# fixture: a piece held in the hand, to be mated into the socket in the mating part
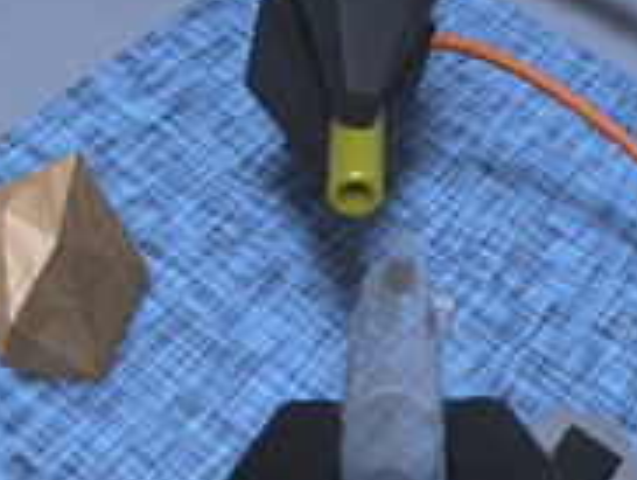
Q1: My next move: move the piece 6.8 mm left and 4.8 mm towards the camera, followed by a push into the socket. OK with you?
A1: No. Tilt the piece's back end 2 deg right and 20 deg away from the camera, pivoting on its tip. Then make that move, and guide it straight in.
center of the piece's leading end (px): (400, 244)
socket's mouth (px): (355, 196)
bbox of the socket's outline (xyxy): [337, 182, 373, 209]
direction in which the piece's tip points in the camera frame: [0.04, -0.31, 0.95]
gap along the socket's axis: 5.5 mm
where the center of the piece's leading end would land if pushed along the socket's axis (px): (400, 220)
